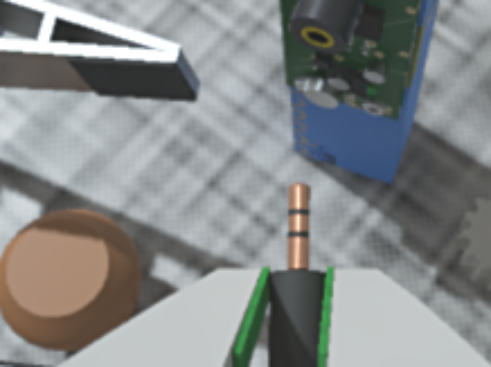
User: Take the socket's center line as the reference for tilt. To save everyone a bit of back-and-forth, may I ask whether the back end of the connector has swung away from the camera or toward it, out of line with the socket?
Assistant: Away

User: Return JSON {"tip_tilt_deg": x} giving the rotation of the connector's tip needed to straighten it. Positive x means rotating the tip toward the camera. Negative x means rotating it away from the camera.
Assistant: {"tip_tilt_deg": -7}

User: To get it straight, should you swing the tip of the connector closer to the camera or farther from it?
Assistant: farther

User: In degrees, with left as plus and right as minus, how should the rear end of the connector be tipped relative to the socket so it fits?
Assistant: +20°

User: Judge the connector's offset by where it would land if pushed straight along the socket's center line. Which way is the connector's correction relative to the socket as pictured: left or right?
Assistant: Left

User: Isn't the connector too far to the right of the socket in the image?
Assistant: Yes

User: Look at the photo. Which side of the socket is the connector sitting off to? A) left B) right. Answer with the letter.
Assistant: B
